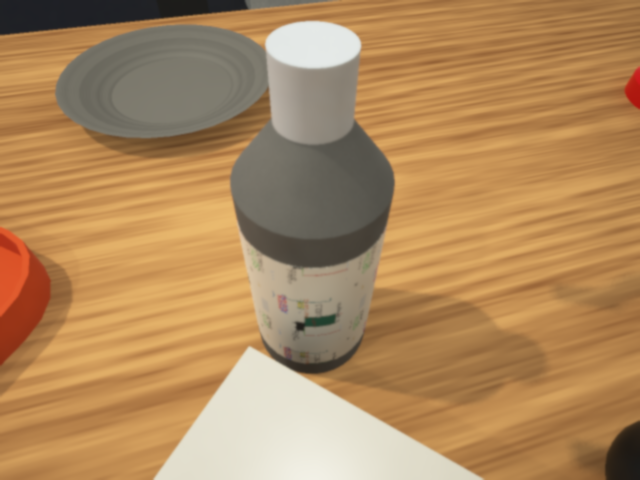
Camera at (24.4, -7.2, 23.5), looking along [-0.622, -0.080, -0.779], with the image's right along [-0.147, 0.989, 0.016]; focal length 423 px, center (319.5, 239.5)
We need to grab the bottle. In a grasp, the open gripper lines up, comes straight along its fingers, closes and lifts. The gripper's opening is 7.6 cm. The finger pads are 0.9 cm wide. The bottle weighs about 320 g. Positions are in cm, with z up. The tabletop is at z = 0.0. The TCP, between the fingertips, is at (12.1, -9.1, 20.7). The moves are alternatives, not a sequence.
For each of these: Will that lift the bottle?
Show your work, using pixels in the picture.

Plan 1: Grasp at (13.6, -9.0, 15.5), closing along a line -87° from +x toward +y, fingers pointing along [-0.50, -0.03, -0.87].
Open fingertips: (188, 118) and (434, 134)
Their height above the table: 15.5 cm
Way in: clear.
The fingers overlap it by 0.6 cm from their tips.
They meet a corner or a slope.
That's too steep for friction to hold.
Answer: No.

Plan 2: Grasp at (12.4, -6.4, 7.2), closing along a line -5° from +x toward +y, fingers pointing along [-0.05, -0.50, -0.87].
Open fingertips: (353, 335) and (381, 207)
Their height above the table: 7.2 cm
Way in: clear.
The fingers overlap it by 1.6 cm from their tips.
They meet a corner or a slope.
That's too steep for friction to hold.
Answer: No.

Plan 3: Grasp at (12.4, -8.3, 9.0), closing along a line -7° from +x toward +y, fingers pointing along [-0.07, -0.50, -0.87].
Open fingertips: (306, 305) and (351, 177)
Their height above the table: 9.0 cm
Way in: clear.
The fingers overlap it by 4.2 cm from their tips.
Width at the pads: 6.2 cm
Once gripped, the pads press on it about 5° from head-on.
Weight: about 320 g
Center of mass: (312, 253)
The pads can hold that.
Answer: Yes.
